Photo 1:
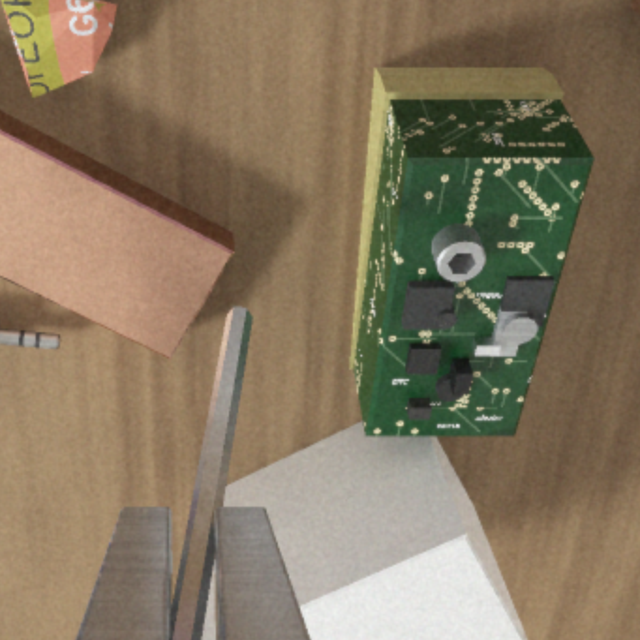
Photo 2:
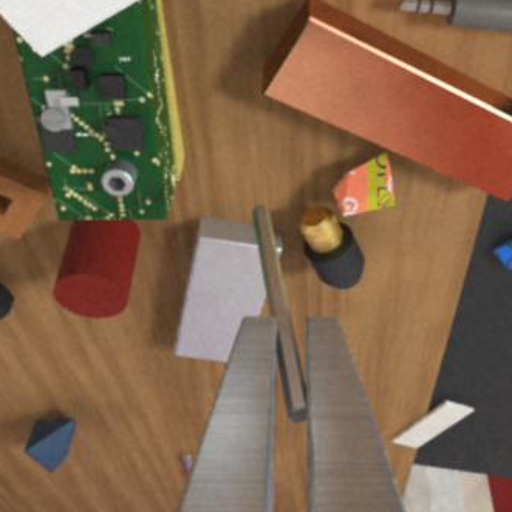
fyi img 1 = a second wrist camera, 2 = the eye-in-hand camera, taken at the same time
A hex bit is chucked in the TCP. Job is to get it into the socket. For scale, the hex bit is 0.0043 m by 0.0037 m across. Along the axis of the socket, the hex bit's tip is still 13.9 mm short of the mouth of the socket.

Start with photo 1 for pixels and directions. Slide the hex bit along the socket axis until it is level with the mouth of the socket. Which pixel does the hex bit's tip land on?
(237, 266)
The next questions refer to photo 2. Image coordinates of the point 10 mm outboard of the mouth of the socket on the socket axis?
(109, 204)
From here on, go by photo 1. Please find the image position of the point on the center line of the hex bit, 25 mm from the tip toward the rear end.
(222, 419)
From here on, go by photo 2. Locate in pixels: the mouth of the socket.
(116, 183)
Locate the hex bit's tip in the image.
(260, 210)
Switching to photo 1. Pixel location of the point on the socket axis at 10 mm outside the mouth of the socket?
(473, 297)
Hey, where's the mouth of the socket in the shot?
(461, 263)
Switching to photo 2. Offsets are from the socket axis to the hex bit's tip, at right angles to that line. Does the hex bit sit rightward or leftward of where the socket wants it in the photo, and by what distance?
Rightward, 37.2 mm
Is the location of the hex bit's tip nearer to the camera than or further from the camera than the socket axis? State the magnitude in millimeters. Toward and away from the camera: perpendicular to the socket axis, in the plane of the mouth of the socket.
Nearer, 11.1 mm
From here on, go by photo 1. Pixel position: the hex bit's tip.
(240, 315)
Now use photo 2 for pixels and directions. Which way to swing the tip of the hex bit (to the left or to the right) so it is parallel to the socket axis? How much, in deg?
Right, 7.5°
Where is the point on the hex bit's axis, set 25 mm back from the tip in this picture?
(271, 271)
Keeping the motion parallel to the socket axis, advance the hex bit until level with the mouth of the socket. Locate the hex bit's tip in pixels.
(262, 181)
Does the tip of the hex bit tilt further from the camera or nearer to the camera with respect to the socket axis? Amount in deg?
Further, 2.7°
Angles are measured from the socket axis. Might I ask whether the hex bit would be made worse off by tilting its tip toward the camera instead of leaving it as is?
No
